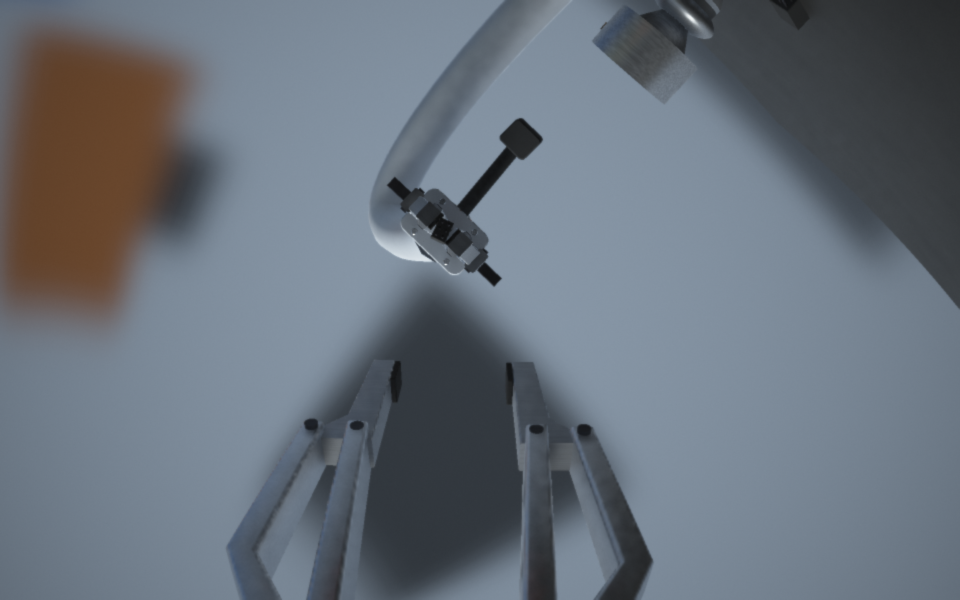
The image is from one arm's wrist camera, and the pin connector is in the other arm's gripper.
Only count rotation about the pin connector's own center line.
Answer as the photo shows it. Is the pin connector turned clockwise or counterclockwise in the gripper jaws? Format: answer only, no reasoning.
Counterclockwise
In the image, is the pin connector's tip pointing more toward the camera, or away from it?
Toward
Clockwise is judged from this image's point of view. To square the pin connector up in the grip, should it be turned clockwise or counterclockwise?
Clockwise
